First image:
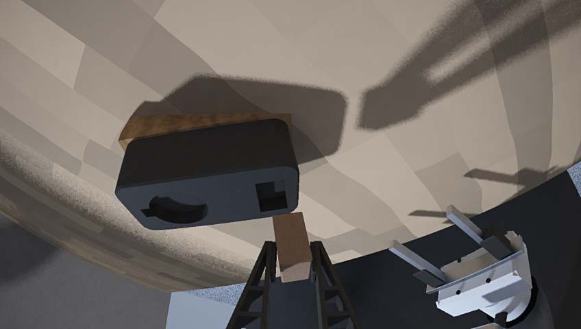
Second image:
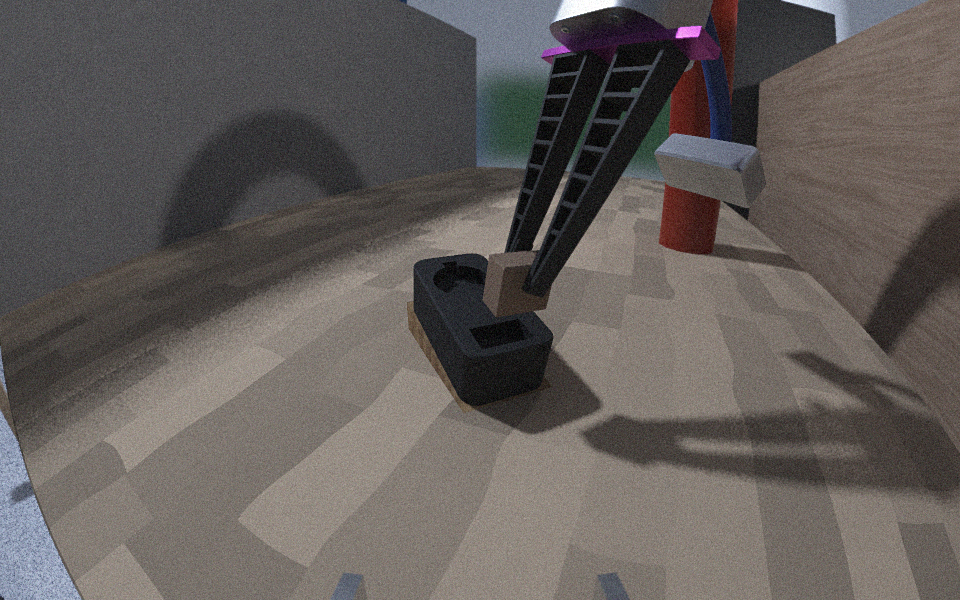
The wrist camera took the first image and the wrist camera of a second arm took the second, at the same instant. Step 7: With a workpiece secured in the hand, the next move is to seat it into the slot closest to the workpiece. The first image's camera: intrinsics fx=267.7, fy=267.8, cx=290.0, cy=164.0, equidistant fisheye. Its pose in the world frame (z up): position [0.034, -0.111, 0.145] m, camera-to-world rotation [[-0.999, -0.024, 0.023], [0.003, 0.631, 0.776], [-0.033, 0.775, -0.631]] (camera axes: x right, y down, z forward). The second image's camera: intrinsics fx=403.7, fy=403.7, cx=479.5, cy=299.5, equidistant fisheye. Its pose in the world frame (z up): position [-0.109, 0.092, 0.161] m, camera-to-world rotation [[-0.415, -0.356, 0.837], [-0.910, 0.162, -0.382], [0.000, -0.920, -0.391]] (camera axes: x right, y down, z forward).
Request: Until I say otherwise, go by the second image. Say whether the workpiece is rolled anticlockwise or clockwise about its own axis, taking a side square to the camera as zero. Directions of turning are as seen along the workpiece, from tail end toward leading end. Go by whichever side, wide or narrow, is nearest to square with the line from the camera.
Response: Anticlockwise
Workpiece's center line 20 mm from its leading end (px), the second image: x=521, y=267
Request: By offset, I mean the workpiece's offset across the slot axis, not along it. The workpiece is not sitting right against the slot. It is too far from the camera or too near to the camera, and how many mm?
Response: Too near to the camera, by 3 mm.
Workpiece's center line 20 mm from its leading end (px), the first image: x=294, y=264
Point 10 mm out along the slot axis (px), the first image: x=275, y=213
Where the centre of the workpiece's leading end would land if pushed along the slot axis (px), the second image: x=508, y=338
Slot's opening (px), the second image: x=501, y=333
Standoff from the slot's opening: 19 mm
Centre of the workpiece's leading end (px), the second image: x=514, y=306
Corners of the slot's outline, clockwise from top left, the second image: x=468, y=329, x=519, y=318, x=534, y=337, x=482, y=349
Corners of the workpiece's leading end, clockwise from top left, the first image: x=273, y=215, x=300, y=211, x=299, y=235, x=276, y=238
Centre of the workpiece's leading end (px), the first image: x=287, y=226
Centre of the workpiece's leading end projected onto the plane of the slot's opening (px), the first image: x=281, y=194
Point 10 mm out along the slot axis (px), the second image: x=504, y=316
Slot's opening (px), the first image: x=272, y=197
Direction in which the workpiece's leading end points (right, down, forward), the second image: [-0.12, 0.84, 0.53]
